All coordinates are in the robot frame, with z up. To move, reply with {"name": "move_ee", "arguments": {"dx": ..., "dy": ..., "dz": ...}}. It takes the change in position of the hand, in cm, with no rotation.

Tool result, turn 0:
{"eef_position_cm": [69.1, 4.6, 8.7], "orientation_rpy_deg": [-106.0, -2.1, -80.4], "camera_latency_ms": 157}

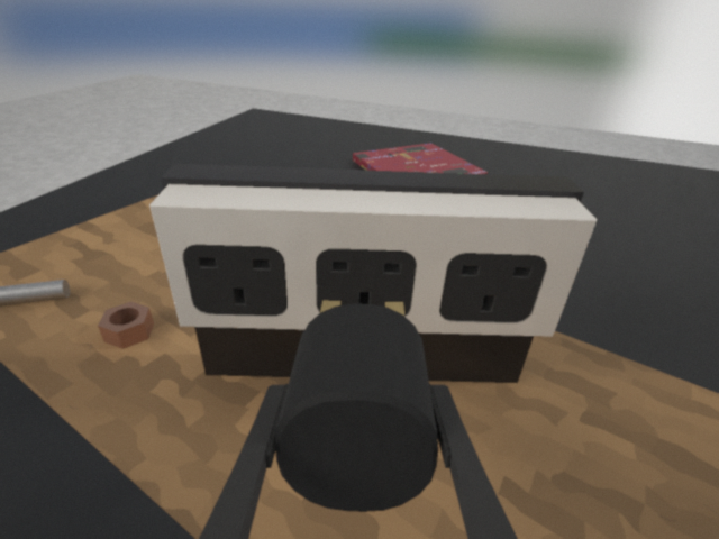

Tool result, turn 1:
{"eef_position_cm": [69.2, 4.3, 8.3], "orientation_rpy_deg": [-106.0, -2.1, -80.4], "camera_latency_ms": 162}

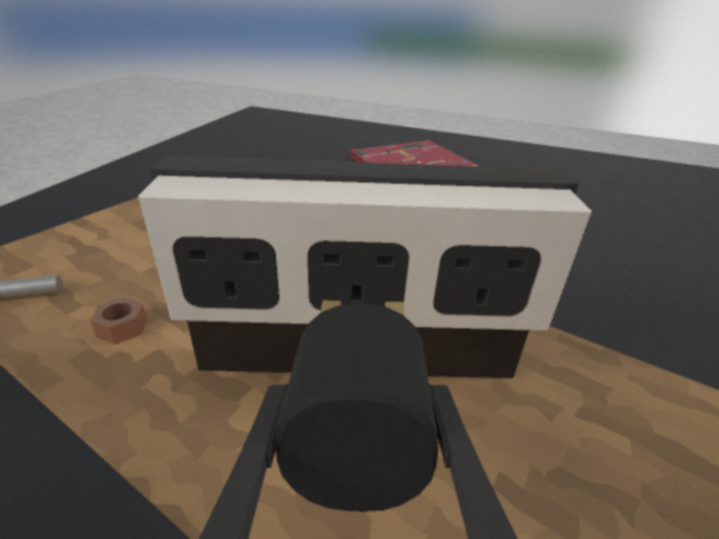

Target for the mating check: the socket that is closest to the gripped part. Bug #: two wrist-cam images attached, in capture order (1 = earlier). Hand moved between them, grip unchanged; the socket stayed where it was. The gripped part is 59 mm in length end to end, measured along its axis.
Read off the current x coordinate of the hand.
69.2 cm

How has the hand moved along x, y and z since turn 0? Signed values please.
[0.1, -0.3, -0.4]
